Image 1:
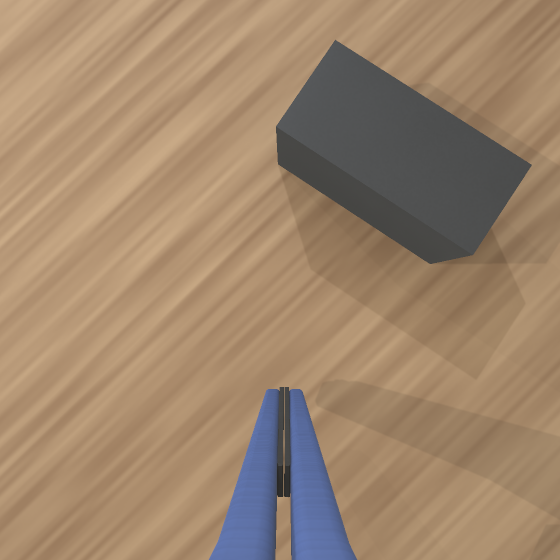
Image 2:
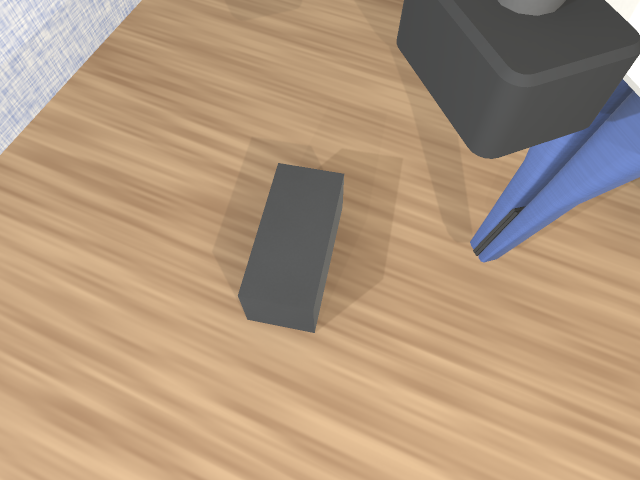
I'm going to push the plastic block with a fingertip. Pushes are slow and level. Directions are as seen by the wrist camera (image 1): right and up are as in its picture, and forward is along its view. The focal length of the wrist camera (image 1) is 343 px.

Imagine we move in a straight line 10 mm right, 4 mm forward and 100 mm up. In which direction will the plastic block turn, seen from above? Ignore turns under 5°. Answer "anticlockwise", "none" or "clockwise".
clockwise

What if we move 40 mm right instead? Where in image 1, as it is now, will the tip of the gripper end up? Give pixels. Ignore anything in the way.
(410, 399)

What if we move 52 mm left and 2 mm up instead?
(121, 393)
